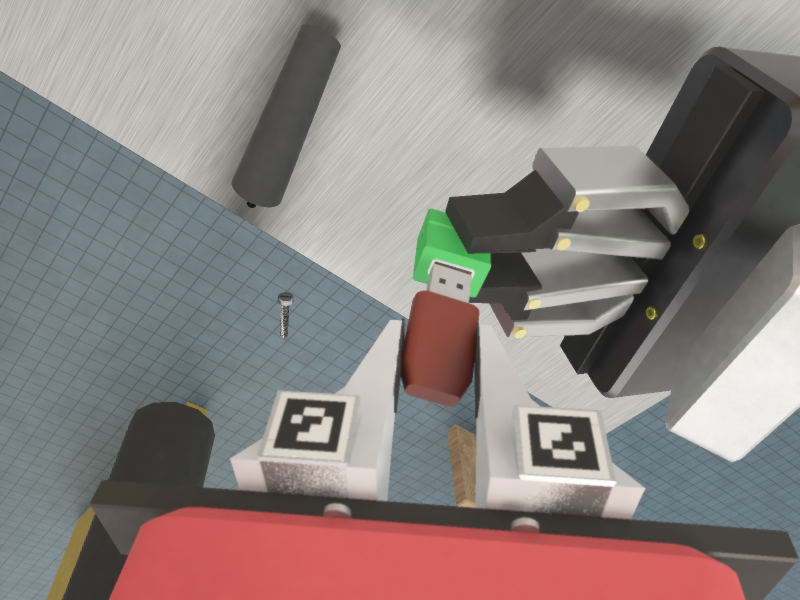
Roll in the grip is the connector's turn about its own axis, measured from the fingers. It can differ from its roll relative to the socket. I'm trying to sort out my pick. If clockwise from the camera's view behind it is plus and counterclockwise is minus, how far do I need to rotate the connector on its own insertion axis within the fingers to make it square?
-17°

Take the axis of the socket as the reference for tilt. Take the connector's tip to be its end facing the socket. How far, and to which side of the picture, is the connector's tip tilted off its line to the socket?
5° to the right

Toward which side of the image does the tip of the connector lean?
Right

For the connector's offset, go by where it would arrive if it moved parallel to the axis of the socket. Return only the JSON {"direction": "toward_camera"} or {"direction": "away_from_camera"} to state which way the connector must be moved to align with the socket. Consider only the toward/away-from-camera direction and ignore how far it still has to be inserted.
{"direction": "away_from_camera"}

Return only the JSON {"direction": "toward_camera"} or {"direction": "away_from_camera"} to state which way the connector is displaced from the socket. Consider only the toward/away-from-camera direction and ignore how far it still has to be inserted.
{"direction": "toward_camera"}

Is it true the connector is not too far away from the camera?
Yes

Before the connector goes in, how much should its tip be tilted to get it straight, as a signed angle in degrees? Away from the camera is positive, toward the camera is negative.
+12°
